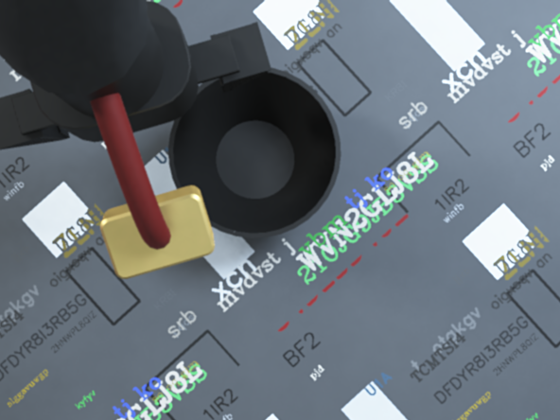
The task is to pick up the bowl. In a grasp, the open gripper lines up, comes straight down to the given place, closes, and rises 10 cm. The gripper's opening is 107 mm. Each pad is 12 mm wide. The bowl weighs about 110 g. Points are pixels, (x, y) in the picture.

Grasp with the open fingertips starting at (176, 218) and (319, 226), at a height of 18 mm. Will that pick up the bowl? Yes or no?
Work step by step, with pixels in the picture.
Way in: clear.
The fingers overlap it by 36 mm from their tips.
They meet a corner or a slope.
That's too steep for friction to hold.
Answer: No
